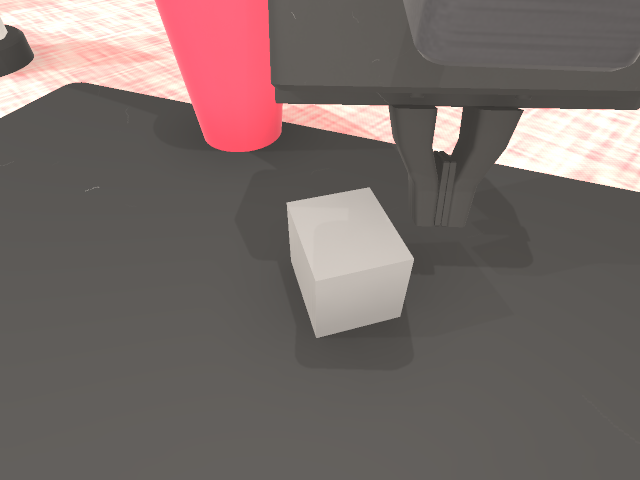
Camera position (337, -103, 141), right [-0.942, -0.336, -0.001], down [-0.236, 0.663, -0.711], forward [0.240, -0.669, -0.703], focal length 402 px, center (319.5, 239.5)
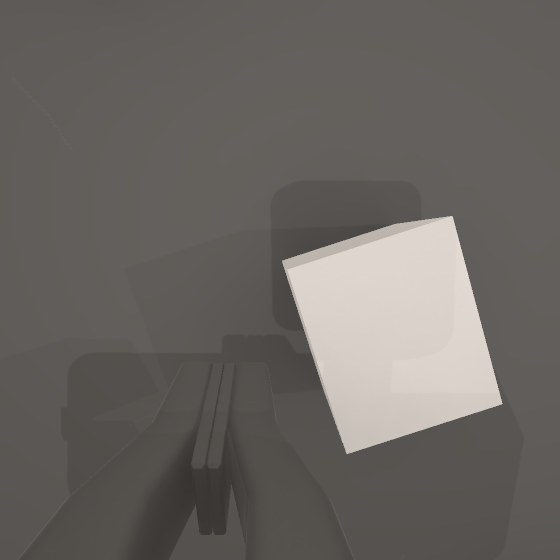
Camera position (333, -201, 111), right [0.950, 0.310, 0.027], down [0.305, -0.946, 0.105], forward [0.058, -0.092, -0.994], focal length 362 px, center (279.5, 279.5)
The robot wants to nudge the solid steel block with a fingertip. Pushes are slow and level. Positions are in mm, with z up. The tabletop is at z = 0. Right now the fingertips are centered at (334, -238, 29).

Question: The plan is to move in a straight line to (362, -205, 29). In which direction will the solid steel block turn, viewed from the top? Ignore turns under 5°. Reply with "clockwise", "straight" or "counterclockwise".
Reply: clockwise
